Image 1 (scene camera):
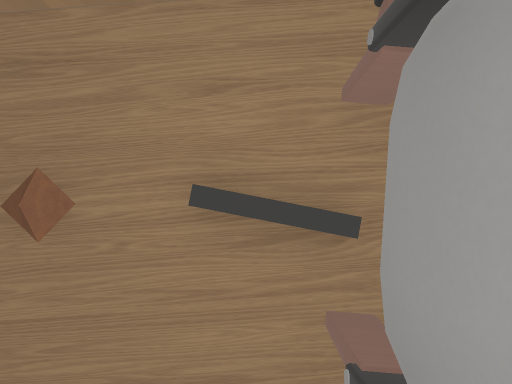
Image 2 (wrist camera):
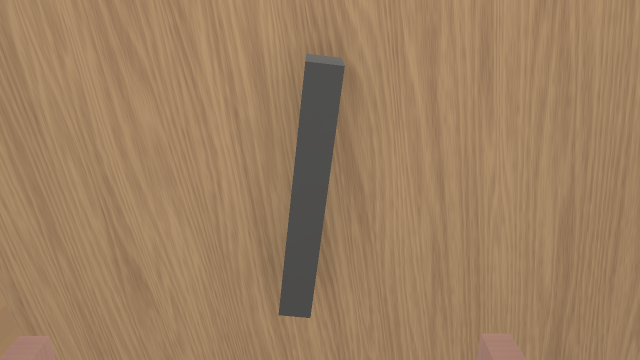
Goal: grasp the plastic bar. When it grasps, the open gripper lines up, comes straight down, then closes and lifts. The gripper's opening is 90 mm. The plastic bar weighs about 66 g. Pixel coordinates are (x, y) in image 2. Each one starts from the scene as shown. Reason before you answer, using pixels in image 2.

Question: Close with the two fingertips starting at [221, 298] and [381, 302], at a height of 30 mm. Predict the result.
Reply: Way in: clear.
Between the pads: nothing. They close 3 mm short of it.
Answer: The fingers miss it, and close on air.

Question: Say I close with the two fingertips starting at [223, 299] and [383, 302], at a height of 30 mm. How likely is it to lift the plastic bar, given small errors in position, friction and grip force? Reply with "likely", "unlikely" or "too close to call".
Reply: Way in: clear.
Between the pads: nothing. They close 3 mm short of it.
Answer: unlikely
